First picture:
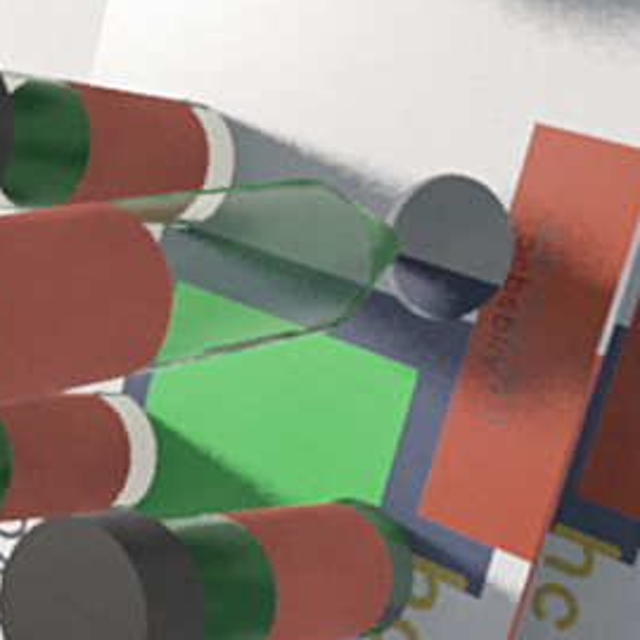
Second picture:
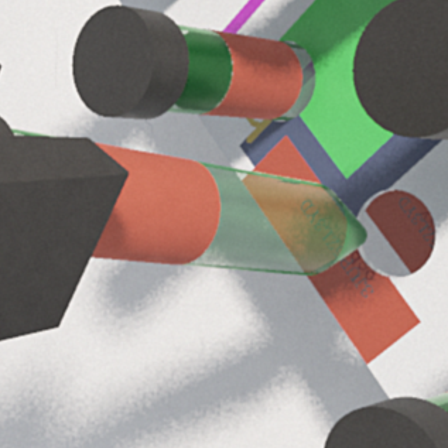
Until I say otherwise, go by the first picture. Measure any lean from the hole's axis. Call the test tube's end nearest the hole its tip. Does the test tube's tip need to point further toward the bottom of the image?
Yes

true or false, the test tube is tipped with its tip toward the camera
true

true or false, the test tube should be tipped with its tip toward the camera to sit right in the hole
false

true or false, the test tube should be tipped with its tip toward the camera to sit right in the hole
false
